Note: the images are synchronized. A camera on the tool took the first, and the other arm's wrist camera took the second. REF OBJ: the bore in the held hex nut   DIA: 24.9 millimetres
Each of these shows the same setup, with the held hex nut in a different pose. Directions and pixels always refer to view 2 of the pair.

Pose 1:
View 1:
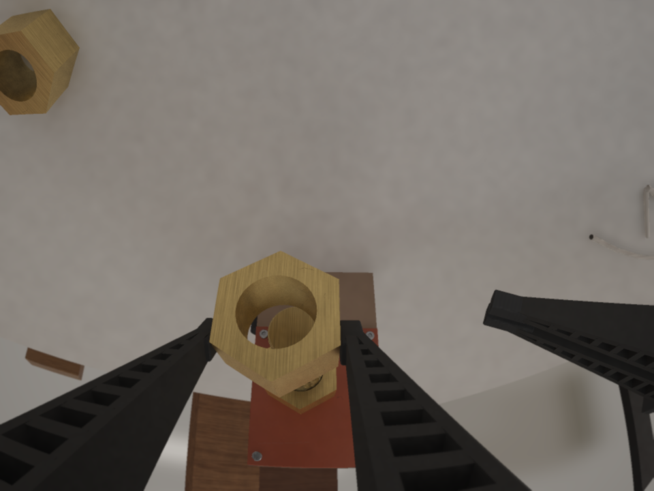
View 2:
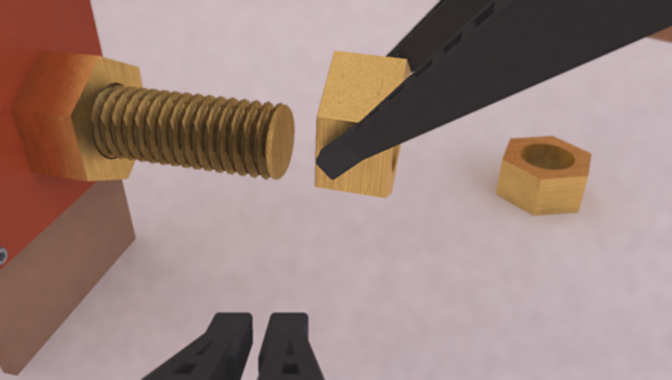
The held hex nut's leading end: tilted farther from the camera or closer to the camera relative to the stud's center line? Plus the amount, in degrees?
Closer, 3 degrees

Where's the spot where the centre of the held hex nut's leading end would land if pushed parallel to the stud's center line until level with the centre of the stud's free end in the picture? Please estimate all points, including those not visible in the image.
(287, 116)

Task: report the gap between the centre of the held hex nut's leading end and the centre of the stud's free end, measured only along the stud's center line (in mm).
14 mm

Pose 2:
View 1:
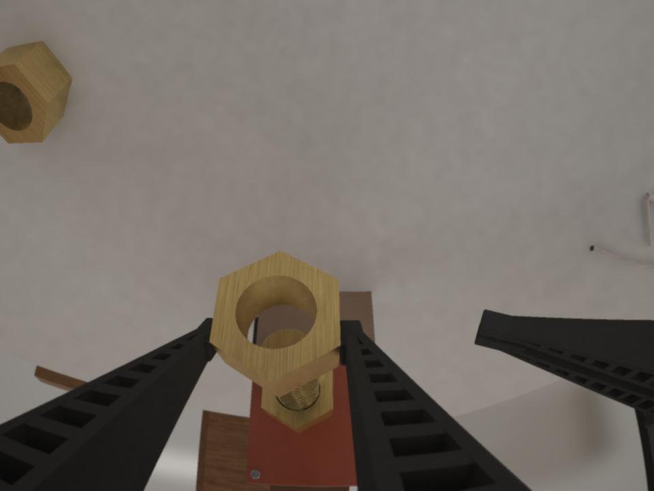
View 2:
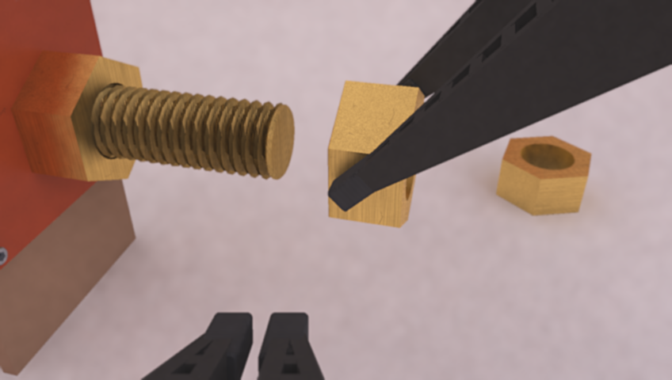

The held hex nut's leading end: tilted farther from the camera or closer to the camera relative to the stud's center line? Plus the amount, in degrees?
0 degrees

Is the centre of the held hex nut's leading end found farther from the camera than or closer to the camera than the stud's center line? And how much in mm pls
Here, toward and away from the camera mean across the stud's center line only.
0 mm

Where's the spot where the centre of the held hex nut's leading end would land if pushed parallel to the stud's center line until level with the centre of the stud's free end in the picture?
(283, 142)

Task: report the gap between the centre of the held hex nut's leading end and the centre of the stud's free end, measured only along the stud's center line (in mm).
19 mm
